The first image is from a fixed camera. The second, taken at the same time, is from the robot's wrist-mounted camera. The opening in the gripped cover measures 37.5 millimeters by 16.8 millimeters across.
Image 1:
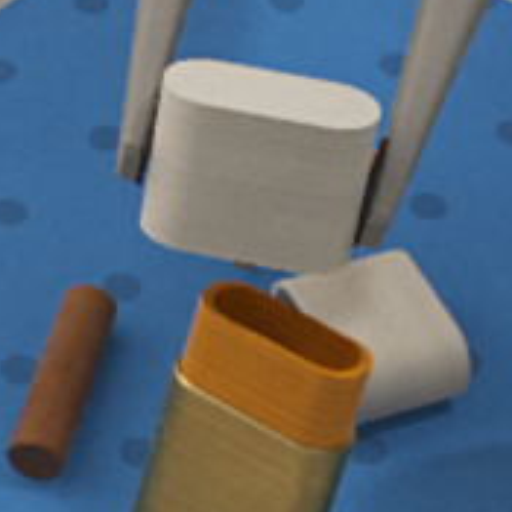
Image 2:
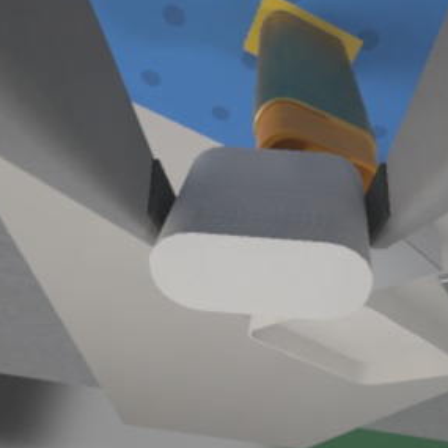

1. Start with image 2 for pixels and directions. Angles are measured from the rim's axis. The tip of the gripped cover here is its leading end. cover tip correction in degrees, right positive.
-5.2

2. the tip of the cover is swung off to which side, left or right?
right

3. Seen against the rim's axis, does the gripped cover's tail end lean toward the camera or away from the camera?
Toward

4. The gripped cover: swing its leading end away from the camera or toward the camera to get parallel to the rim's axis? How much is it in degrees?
2.8° toward

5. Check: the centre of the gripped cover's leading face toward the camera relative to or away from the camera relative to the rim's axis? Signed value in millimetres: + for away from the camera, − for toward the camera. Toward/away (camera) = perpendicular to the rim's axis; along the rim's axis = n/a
-6.5

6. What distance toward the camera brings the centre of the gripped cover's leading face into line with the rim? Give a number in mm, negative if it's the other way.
-6.5

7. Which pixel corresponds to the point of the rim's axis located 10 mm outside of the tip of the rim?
[324, 197]

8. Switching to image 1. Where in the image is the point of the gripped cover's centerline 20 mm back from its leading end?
[262, 145]

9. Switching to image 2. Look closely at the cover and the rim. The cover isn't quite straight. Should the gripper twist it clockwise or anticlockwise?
clockwise

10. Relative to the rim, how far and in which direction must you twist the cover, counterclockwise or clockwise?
Twist it 23.1° clockwise.

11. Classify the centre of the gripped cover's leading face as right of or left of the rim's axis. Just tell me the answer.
Left

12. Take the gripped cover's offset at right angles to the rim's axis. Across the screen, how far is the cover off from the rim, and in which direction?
11.6 mm to the left

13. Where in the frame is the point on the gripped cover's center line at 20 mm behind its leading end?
[266, 241]

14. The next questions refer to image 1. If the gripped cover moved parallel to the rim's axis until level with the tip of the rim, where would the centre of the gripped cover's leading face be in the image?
[228, 296]

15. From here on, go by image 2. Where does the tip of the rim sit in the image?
[321, 174]

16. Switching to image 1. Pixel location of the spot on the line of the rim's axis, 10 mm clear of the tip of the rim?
[300, 284]

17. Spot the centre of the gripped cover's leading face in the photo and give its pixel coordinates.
[245, 238]

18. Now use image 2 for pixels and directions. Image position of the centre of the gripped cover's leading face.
[275, 187]

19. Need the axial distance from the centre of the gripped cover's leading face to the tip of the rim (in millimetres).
13.5

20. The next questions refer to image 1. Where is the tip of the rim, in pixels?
[286, 328]

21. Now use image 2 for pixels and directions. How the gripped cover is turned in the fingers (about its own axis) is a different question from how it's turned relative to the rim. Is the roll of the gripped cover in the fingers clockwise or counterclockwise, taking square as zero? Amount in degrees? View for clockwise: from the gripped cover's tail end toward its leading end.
0.3° clockwise

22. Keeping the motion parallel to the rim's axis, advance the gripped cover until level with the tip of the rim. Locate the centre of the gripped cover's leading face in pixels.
[275, 156]

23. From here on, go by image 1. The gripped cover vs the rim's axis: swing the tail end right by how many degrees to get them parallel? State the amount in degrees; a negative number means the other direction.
5.6

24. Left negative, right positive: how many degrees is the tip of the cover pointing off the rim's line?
5.6°

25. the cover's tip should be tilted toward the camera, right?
no
